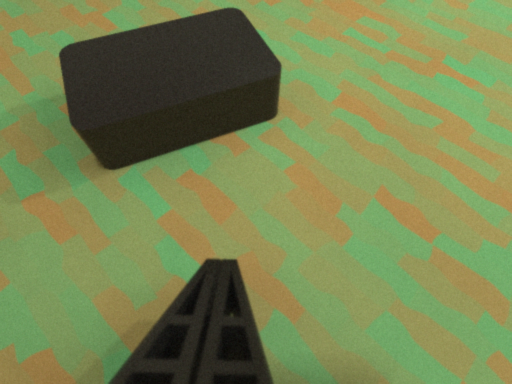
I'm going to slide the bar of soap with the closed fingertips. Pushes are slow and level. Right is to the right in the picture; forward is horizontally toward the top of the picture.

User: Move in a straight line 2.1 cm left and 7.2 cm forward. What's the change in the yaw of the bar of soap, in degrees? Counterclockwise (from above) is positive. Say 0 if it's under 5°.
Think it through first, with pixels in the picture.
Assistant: The push goes from (222, 278) to (182, 104).
In the picture, it goes mostly up.
The center of mass is at (175, 83).
The push's line passes through the center of mass.
Pushing up, through the center of mass, slides it with almost no turn.
Answer: 0

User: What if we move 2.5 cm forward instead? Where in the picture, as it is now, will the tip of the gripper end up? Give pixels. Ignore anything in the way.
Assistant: (226, 203)
